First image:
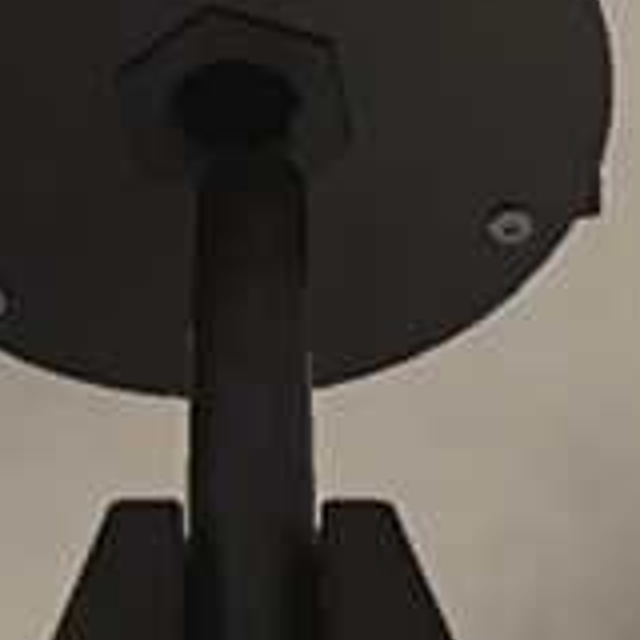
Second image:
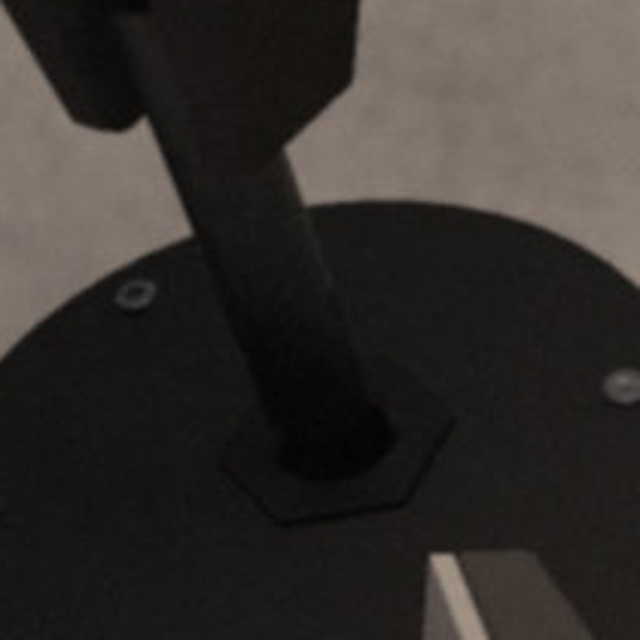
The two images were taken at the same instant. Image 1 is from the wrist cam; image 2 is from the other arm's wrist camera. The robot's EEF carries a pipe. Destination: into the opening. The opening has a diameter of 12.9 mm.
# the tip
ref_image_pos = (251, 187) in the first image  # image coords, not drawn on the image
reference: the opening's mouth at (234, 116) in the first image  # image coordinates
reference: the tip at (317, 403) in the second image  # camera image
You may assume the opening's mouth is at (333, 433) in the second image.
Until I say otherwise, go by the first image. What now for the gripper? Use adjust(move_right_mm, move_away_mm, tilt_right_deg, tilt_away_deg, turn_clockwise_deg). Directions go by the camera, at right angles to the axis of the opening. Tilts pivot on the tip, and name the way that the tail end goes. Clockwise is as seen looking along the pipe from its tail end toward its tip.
adjust(-2.0, -2.9, 0, -5, 0)
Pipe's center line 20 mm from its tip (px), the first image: (250, 343)
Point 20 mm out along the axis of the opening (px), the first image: (229, 247)
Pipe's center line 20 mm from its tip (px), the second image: (269, 274)
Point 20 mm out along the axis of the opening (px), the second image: (298, 299)
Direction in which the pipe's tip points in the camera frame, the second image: [0.31, 0.61, 0.73]
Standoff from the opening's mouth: 8.1 mm
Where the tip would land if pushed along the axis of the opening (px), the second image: (331, 456)
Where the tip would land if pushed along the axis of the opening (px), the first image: (252, 137)

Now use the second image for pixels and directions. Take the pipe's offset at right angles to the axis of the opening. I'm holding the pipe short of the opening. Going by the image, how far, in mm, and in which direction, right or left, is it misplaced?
0.9 mm, left

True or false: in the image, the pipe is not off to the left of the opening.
False
